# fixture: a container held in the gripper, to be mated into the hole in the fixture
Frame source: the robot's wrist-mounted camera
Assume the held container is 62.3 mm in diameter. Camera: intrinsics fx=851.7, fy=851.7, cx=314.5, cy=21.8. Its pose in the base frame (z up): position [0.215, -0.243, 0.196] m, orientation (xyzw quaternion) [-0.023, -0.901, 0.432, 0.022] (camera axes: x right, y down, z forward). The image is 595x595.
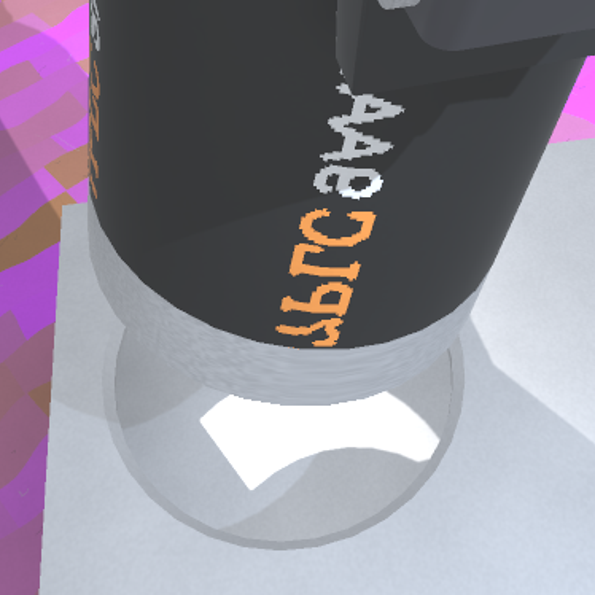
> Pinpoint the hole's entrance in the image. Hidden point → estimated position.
(284,352)
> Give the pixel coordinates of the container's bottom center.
(287,228)
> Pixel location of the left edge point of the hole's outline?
(115,354)
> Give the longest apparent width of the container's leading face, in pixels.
365
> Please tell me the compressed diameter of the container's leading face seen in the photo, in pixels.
288
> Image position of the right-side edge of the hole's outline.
(451,349)
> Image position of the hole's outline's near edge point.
(285,536)
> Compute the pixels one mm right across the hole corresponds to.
5.2
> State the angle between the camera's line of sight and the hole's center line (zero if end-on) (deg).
30
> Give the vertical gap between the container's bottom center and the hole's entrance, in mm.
39.1
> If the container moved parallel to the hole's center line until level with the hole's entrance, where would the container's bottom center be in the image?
(287,357)
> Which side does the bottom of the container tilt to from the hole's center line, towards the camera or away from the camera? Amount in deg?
2 deg towards
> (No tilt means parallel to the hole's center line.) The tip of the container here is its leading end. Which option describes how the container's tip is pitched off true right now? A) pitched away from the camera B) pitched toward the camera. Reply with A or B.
B
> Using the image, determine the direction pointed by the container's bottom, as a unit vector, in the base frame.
[0.15, 0.03, -0.99]
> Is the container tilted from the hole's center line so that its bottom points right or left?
Left
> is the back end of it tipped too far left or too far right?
right
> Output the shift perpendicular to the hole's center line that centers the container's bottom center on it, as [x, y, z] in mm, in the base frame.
[0.5, -1.2, 0.0]
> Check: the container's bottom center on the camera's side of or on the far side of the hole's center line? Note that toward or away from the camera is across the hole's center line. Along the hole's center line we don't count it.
Camera's side
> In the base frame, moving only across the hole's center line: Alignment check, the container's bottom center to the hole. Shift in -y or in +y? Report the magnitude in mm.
1.2 mm -y
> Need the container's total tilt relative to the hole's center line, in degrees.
9
